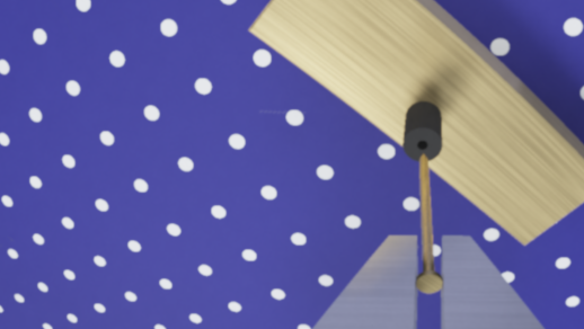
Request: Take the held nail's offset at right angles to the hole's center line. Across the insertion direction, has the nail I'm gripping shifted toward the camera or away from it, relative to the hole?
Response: It has shifted toward the camera.
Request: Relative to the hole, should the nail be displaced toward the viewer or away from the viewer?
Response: Away from the viewer
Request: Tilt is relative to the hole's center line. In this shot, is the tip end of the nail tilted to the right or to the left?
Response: It's tilted to the left.
